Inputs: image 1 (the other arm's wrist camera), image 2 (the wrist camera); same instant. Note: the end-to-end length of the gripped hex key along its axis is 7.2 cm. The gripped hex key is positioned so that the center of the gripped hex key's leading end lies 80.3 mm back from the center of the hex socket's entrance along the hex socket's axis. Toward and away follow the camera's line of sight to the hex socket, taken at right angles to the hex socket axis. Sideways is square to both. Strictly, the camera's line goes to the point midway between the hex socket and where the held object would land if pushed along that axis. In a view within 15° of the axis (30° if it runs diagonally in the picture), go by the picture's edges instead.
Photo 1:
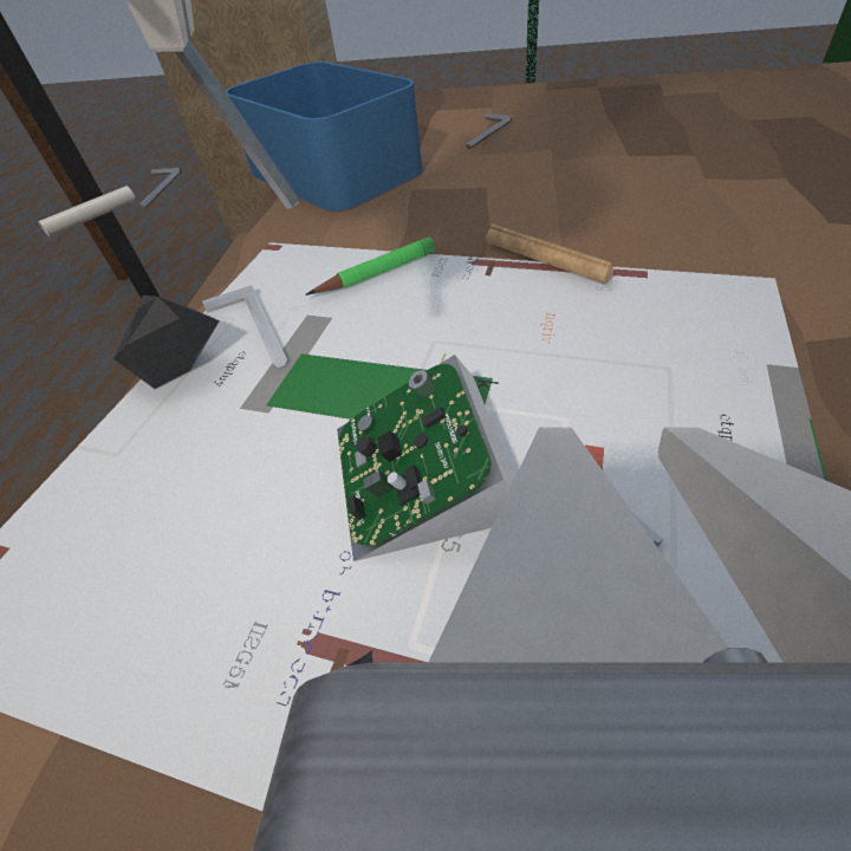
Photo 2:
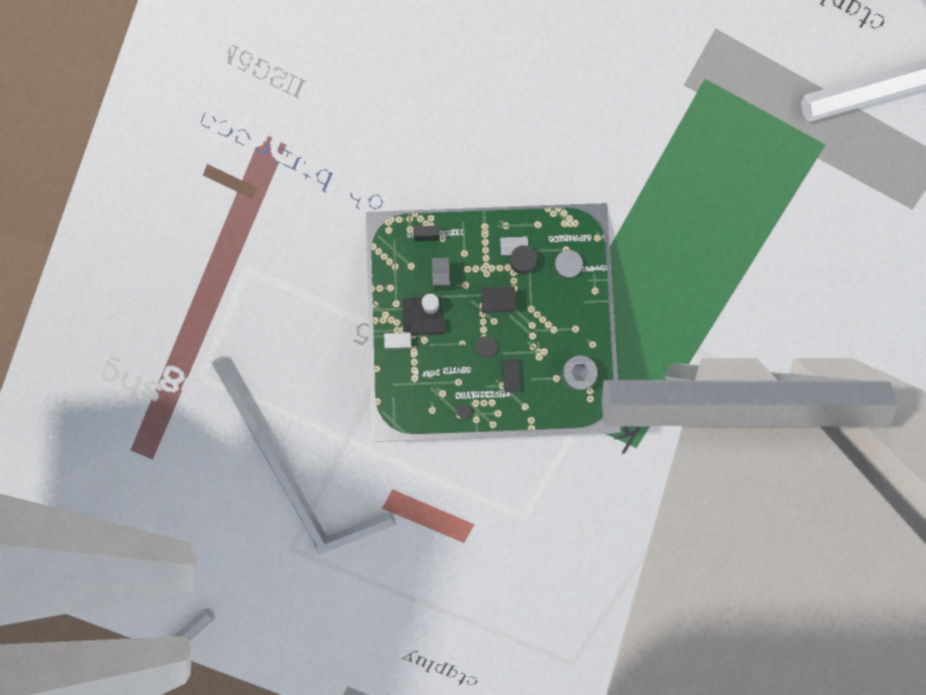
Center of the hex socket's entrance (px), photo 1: (417, 379)
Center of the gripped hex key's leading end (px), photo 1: (293, 204)
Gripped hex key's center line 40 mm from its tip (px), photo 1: (194, 64)
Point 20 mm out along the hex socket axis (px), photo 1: (389, 349)
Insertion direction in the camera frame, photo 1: [0.52, 0.50, 0.69]
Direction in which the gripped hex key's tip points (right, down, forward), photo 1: [0.41, 0.56, 0.72]
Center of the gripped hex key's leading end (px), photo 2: (677, 375)
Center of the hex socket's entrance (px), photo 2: (580, 372)
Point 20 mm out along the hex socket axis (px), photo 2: (591, 364)
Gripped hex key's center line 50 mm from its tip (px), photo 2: (783, 391)
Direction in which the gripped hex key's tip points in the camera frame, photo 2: [-0.01, -0.01, 1.00]
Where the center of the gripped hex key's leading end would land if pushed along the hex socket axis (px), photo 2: (604, 402)
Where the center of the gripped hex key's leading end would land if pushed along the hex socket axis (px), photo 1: (431, 359)
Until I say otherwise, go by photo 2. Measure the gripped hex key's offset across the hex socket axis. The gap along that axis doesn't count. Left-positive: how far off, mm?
-6.3 mm
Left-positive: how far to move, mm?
6.3 mm
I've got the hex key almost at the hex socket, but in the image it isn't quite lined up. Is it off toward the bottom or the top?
bottom
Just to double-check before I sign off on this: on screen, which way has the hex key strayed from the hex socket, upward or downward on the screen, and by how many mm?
Downward, 8.0 mm
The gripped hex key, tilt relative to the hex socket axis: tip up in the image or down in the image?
Up
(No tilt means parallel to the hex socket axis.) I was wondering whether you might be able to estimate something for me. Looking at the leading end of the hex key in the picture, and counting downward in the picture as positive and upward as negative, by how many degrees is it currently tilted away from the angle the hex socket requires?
-7°
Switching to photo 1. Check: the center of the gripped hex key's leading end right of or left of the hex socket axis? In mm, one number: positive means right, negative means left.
+9.6
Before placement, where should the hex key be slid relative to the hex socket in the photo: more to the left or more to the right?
It should be slid more to the left.
